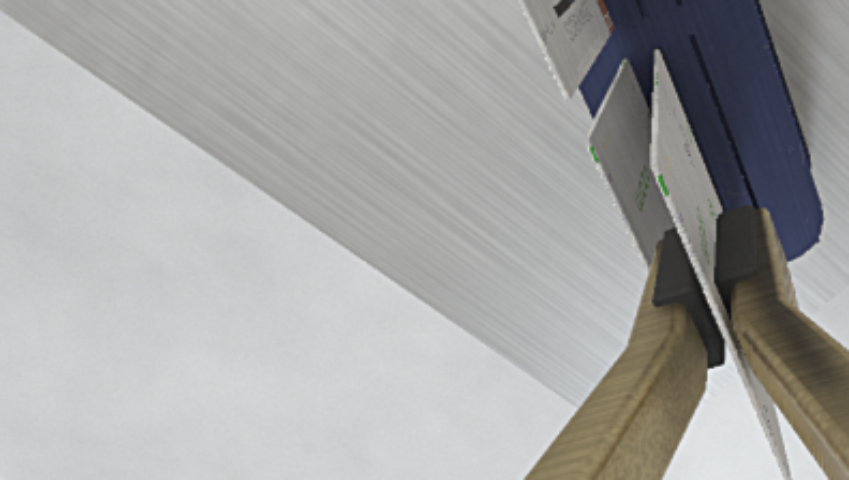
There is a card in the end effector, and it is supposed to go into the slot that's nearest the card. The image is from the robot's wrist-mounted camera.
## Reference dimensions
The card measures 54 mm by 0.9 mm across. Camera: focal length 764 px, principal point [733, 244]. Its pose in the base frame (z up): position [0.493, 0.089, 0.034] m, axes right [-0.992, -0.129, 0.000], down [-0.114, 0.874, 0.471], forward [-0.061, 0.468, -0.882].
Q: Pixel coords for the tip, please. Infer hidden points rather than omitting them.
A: [699, 157]

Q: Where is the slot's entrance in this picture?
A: [700, 153]

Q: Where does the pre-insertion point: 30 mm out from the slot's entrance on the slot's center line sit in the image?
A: [694, 207]

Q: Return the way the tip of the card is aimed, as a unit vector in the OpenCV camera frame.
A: [-0.09, -0.40, 0.91]

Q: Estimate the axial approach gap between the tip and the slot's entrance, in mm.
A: 2.7 mm

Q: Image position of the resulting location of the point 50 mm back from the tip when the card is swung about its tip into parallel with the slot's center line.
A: [689, 260]

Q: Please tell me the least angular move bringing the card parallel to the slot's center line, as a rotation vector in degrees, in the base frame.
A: [-5, 4, 0]

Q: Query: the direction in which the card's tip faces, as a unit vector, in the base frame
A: [0.08, 0.09, -0.99]

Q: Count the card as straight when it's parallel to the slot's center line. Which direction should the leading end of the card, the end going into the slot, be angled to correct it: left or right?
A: right

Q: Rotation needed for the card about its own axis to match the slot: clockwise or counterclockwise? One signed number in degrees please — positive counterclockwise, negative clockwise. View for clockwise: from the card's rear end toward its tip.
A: 0

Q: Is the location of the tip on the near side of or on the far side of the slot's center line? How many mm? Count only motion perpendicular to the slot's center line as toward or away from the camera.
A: near side, 0.1 mm

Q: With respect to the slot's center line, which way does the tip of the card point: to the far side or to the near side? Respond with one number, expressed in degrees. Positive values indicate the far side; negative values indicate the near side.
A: 5
